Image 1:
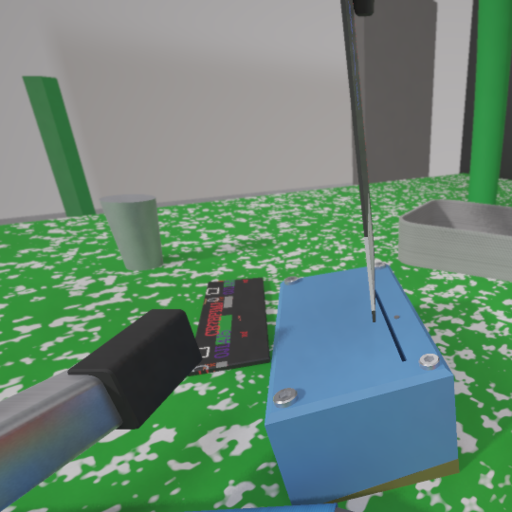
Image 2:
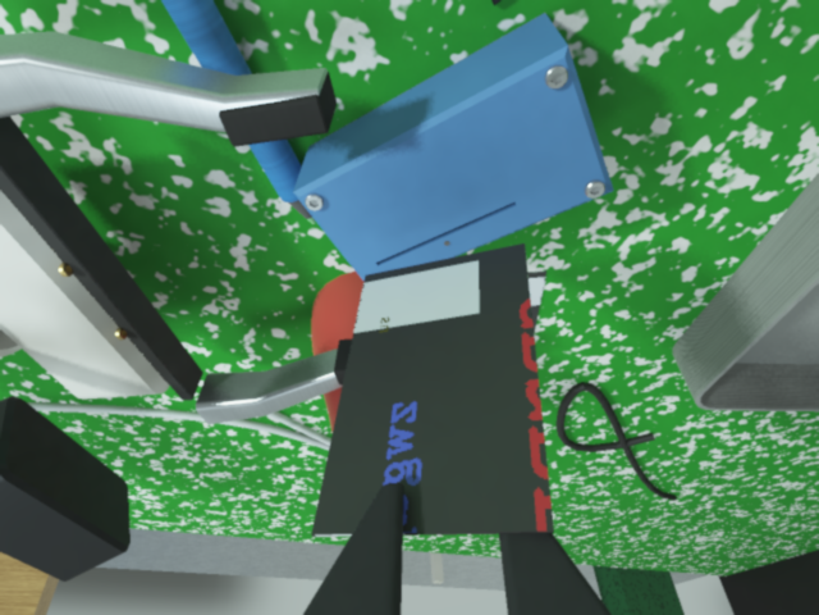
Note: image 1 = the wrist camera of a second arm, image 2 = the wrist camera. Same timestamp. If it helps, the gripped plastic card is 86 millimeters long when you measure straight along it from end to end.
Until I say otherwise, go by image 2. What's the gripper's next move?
Swing the gripped plastic card's back end 5 deg right and 4 deg towards the camera, pivoting on its tip. Turn it 10 deg counterclockwise, as seen from its back end. Move the gripped plastic card 1 mm right and 2 mm away from the camera. Then slide it straight in.
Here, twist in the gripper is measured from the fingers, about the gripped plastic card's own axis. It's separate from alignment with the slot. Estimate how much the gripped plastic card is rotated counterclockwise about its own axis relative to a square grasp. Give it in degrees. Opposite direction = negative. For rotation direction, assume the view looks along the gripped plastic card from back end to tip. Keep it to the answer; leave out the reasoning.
15
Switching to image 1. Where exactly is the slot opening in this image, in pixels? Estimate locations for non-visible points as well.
(387, 319)
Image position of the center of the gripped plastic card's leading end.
(373, 277)
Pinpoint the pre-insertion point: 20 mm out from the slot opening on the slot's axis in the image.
(380, 268)
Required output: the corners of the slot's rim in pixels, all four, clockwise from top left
(372, 290), (376, 290), (406, 359), (401, 360)
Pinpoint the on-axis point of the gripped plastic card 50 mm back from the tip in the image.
(358, 117)
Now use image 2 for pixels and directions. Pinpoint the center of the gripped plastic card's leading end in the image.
(441, 260)
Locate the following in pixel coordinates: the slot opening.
(442, 235)
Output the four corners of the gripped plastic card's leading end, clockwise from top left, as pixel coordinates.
(369, 273), (520, 243), (520, 245), (370, 275)
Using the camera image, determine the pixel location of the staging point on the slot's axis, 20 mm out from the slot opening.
(444, 271)
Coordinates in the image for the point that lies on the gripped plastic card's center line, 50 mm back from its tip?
(432, 390)
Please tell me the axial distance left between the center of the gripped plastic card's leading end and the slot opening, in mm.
17 mm
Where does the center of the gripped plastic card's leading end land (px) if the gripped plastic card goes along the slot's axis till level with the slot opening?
(439, 230)
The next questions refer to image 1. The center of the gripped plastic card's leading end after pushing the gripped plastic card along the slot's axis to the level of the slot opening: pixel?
(380, 320)
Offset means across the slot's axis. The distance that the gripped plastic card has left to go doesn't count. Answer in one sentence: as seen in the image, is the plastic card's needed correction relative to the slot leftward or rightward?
Its needed correction is rightward.
